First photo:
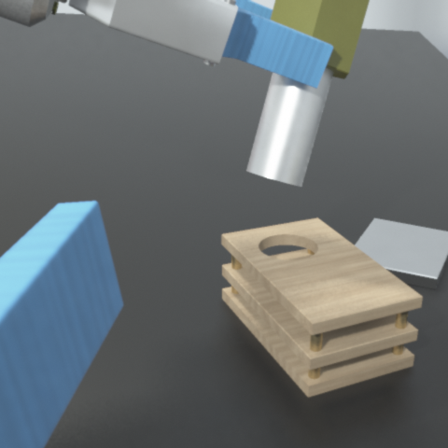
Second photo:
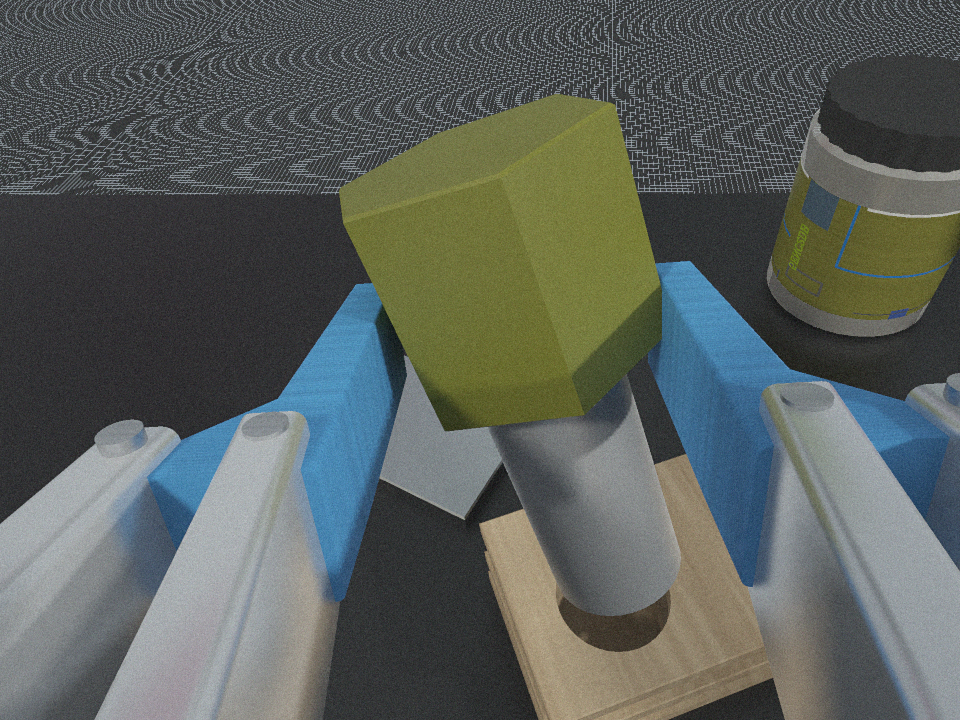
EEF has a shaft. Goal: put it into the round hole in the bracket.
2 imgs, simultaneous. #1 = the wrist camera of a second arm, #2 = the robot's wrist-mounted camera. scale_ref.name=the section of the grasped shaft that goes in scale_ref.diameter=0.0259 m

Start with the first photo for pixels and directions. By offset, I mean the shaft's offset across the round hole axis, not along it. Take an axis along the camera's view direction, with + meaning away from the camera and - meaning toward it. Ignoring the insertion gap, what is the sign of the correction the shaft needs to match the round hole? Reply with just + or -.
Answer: -

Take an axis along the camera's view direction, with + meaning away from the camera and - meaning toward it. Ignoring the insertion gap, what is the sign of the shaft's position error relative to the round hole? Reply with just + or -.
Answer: +

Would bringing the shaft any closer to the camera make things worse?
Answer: No

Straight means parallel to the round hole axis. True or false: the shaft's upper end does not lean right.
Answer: false

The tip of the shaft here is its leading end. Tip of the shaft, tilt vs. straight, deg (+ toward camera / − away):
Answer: 18.5°

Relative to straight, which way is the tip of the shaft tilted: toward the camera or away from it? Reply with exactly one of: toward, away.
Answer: toward

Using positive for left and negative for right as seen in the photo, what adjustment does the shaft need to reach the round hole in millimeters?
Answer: -7.7 mm

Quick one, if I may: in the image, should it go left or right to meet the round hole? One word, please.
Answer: right

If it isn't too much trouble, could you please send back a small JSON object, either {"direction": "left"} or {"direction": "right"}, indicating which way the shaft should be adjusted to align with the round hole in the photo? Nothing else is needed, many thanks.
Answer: {"direction": "right"}
